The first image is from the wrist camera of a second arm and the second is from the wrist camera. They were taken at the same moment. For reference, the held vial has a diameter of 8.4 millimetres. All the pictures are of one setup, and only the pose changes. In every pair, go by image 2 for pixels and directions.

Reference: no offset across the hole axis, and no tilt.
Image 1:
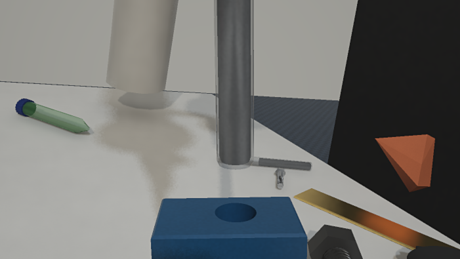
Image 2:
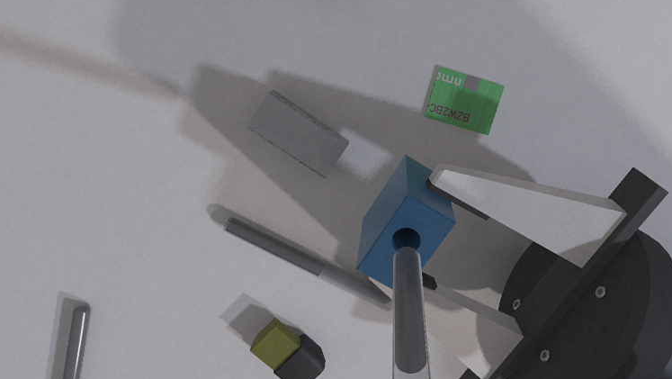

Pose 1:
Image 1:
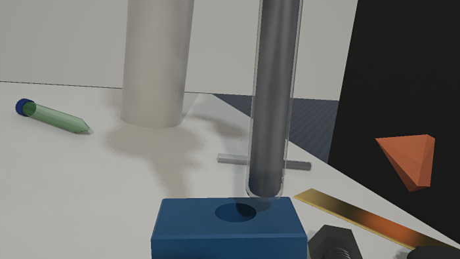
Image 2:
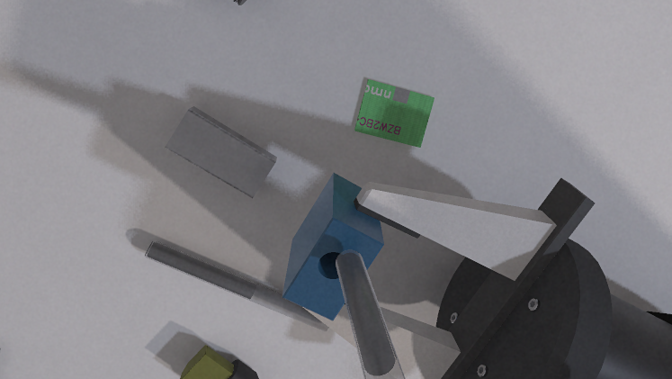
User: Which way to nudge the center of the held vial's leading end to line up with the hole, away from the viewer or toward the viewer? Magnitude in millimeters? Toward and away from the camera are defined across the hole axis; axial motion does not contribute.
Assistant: away, 4.4 mm
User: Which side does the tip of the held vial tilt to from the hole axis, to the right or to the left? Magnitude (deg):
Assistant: left, 7°
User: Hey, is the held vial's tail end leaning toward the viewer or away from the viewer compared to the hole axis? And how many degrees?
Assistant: 0°
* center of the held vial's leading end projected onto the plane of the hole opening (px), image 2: (348, 253)

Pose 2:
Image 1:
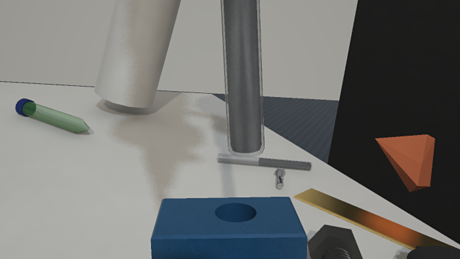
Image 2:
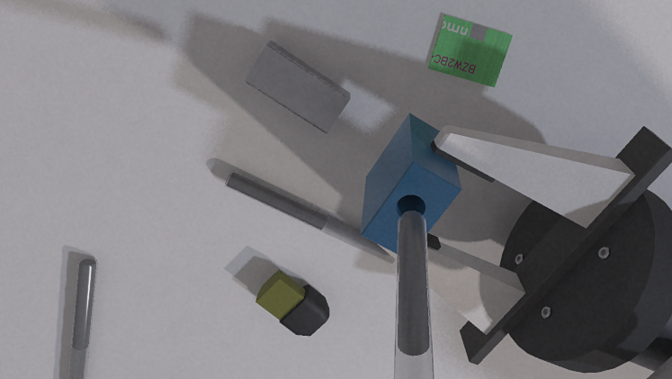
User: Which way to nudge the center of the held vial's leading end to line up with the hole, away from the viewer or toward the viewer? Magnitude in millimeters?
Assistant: away, 3.2 mm
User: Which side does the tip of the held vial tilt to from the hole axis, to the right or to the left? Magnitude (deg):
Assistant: right, 1°
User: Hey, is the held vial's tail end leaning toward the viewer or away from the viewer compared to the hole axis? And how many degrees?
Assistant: away, 2°
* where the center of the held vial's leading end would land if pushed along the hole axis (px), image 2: (410, 199)

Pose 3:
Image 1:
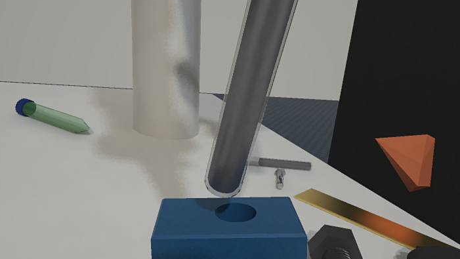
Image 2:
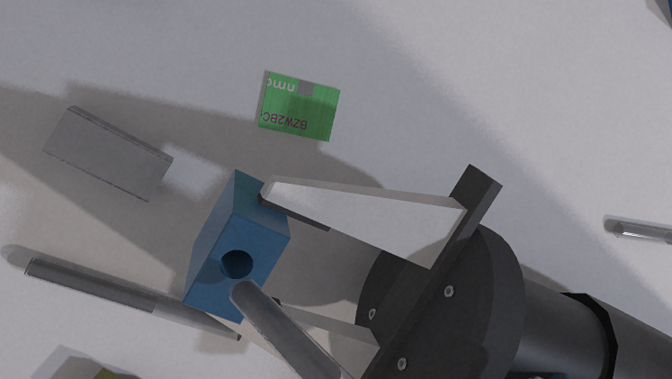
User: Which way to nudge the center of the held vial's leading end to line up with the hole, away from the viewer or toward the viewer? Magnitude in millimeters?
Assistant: toward, 4.3 mm
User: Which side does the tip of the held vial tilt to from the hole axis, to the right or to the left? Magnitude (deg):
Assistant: left, 21°
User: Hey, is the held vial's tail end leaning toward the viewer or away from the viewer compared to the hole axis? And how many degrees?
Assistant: toward, 4°
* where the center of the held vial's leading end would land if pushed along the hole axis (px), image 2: (242, 277)
